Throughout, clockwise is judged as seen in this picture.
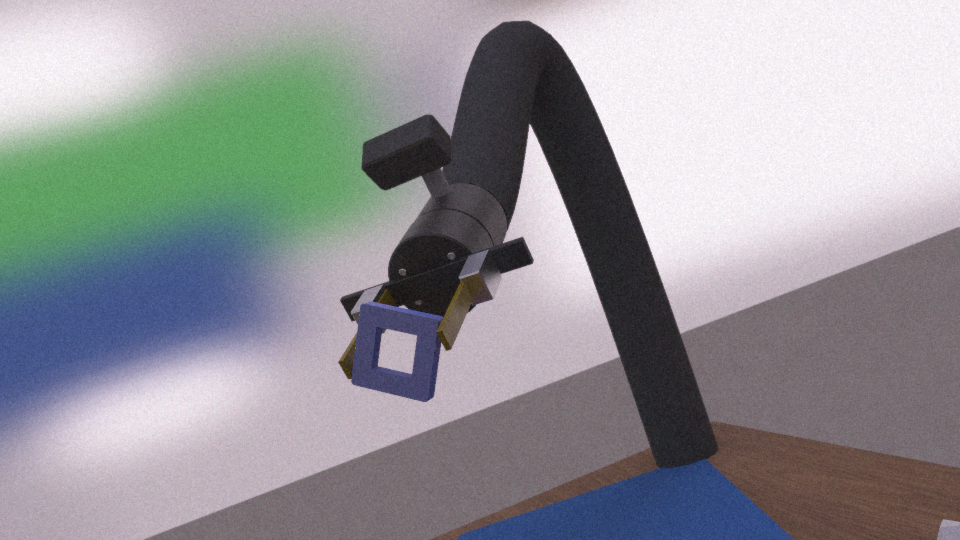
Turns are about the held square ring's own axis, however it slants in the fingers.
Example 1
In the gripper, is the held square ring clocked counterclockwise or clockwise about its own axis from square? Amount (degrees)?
clockwise, 27 degrees
